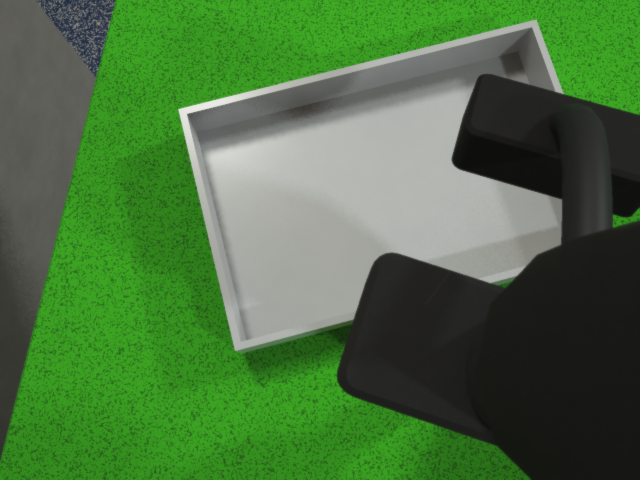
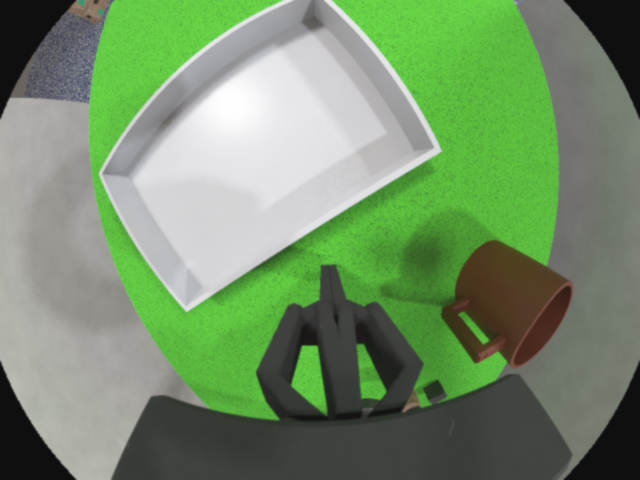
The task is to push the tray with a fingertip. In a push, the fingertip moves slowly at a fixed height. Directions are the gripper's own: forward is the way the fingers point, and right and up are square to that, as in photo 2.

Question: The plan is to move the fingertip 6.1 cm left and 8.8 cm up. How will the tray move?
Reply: It slides along with almost no turn.
